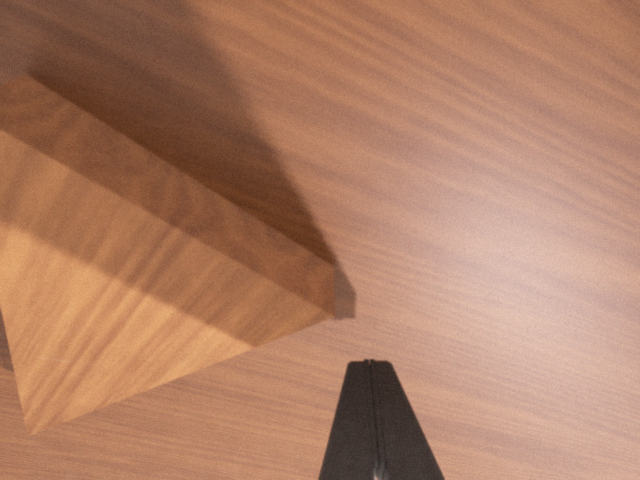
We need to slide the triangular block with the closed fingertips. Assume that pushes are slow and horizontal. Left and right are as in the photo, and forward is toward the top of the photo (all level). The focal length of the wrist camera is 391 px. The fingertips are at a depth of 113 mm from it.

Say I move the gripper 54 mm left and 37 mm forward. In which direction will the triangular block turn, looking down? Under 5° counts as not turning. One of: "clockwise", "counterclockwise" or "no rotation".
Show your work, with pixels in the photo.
The push goes from (368, 369) to (146, 276).
In the photo, it goes mostly left.
The center of mass is at (125, 300). Projected to the push's height, it's at (118, 314).
The push's line passes above the center of mass.
Pushing left, above the center of mass, turns it counterclockwise.
Answer: counterclockwise

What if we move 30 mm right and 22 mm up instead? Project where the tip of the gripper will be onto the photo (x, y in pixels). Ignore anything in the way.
(497, 449)

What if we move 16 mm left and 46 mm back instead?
(313, 441)

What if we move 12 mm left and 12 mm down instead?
(326, 334)
